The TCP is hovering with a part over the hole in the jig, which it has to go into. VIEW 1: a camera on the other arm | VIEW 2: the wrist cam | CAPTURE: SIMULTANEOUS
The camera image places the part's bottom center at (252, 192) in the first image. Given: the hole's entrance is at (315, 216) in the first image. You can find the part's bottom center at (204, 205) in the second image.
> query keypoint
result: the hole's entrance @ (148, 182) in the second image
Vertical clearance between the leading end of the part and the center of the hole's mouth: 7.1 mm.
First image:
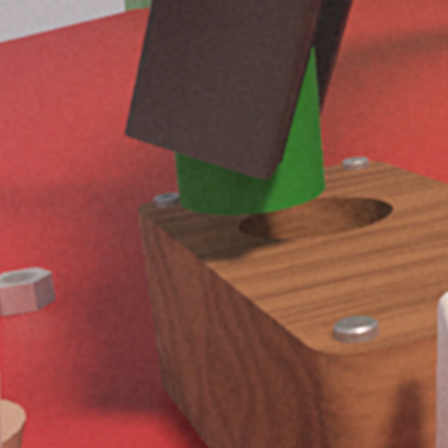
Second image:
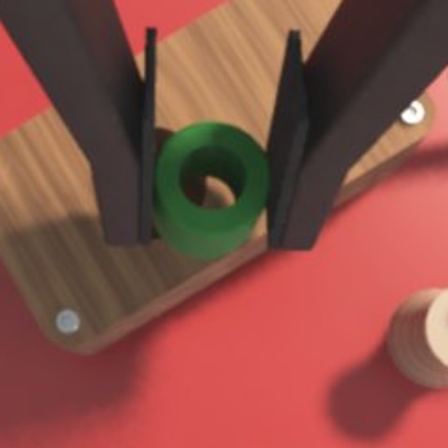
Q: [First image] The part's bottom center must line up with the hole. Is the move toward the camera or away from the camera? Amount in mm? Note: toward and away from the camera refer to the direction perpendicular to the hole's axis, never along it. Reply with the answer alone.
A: Away, 9.8 mm
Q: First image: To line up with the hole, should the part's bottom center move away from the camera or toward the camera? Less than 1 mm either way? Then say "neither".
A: Away
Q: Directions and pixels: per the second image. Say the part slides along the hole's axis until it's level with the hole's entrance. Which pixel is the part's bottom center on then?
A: (204, 212)
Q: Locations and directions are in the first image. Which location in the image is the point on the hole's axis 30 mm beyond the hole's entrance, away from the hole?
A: (292, 26)
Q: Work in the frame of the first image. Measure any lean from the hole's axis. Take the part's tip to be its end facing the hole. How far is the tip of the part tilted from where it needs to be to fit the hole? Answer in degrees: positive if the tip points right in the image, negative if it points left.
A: -2°
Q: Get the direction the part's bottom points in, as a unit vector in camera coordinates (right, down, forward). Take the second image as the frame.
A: [0.03, 0.21, 0.98]
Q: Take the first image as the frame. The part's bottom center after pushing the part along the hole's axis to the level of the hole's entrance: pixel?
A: (258, 239)
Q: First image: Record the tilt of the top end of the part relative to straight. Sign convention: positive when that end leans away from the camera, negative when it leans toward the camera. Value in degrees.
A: -3°
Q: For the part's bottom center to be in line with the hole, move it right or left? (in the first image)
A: Right
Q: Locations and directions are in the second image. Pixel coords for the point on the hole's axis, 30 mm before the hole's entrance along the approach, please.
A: (141, 145)
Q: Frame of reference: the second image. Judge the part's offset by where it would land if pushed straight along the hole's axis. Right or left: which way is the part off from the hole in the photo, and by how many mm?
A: Right, 11.5 mm
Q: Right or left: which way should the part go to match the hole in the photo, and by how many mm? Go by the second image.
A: Left, 11.5 mm
